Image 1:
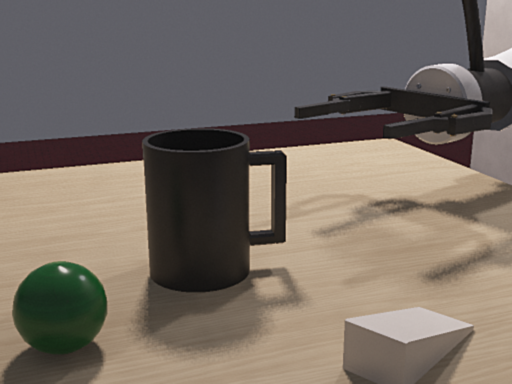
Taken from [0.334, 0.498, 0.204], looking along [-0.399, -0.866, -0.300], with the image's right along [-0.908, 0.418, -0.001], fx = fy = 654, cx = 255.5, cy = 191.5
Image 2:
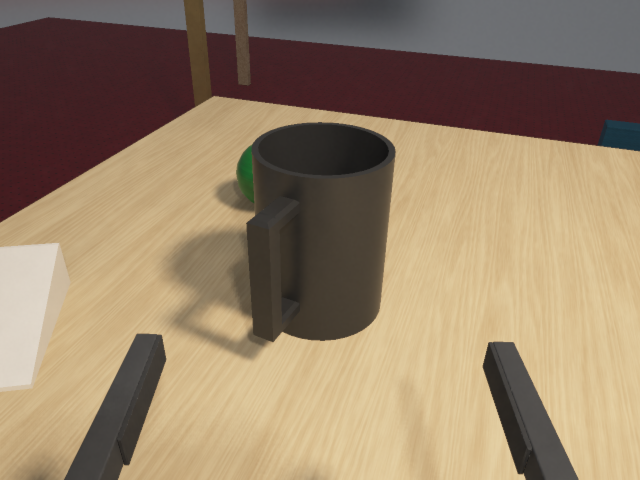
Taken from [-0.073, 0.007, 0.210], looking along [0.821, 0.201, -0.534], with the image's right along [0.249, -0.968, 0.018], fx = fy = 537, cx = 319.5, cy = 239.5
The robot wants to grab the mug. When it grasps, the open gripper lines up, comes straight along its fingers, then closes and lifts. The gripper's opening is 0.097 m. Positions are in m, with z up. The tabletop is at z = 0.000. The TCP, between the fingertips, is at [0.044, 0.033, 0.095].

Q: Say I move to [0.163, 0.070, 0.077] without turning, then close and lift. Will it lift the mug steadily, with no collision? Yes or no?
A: Yes

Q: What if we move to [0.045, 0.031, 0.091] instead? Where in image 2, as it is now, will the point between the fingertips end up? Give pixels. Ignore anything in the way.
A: [332, 358]

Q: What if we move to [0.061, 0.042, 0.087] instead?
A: [310, 328]
